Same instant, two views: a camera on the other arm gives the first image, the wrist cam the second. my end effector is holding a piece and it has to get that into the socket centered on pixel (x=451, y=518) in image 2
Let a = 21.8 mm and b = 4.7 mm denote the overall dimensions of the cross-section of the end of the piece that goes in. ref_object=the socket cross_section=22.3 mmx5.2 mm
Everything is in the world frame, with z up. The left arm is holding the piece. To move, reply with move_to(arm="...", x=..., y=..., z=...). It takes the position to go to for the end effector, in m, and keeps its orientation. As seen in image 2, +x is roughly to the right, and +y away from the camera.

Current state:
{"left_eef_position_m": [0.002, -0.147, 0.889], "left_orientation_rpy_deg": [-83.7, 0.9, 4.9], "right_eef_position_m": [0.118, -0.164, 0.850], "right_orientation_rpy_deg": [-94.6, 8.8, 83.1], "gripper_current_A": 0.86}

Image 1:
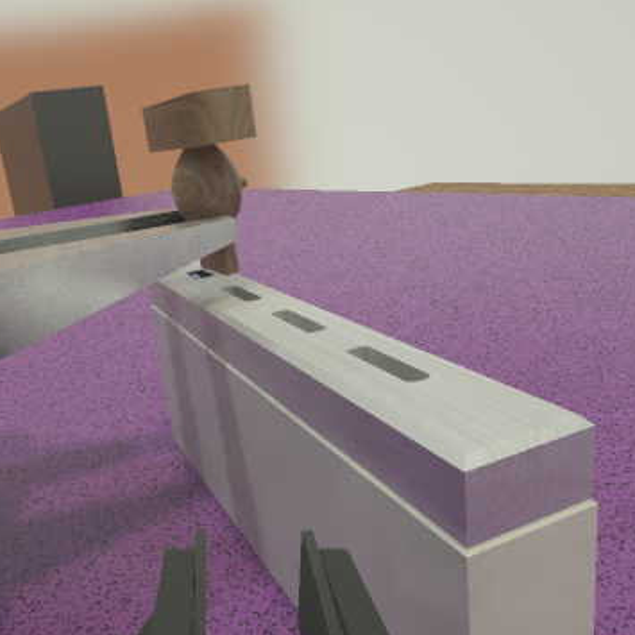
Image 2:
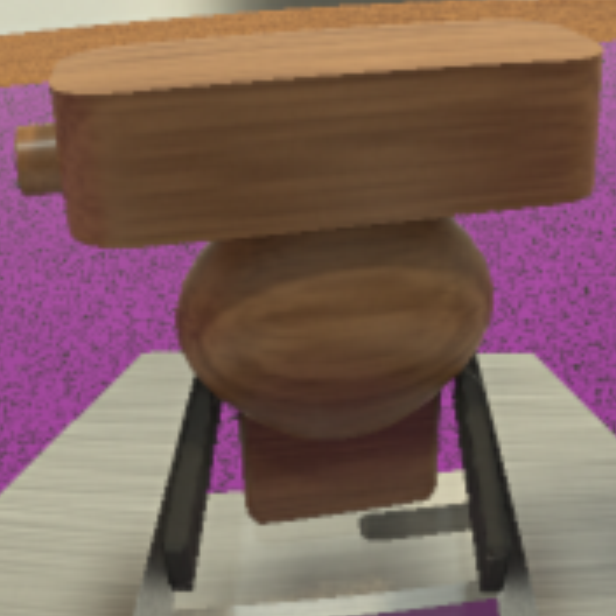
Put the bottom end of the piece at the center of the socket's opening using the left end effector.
move_to(arm="left", x=0.015, y=-0.143, z=0.884)
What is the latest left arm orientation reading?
[-83.7, 0.9, 4.9]
